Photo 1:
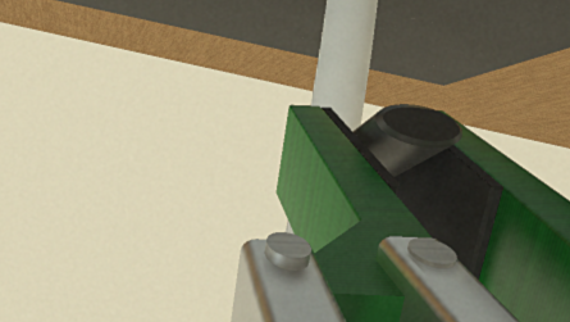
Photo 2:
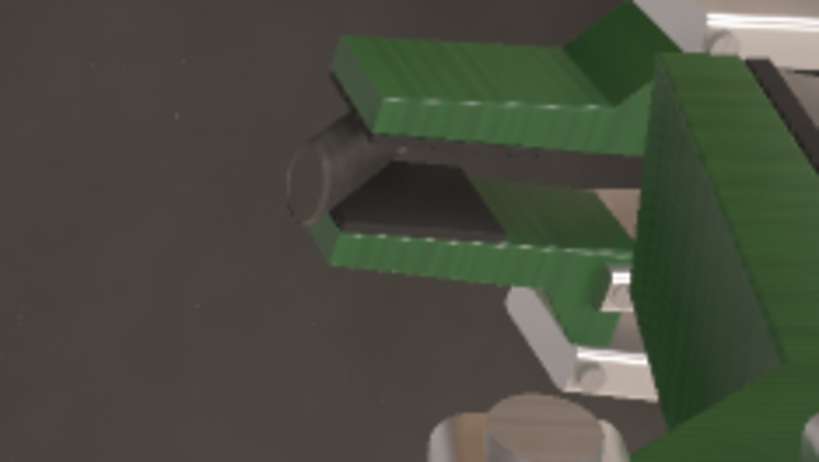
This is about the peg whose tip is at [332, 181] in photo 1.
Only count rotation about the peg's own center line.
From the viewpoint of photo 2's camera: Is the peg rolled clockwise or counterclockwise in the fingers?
counterclockwise
